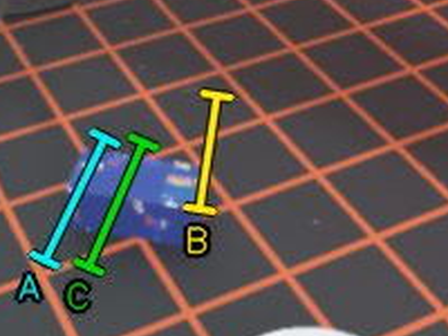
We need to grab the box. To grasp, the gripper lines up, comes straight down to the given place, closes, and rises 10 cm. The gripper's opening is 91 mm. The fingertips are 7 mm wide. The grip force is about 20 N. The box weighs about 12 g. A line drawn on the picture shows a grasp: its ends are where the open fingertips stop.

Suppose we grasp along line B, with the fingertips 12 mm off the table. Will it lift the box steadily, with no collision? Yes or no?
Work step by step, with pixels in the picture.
Open fingertips: (199, 209) and (217, 95)
Way in: a finger hits the box at (200, 197).
Answer: No
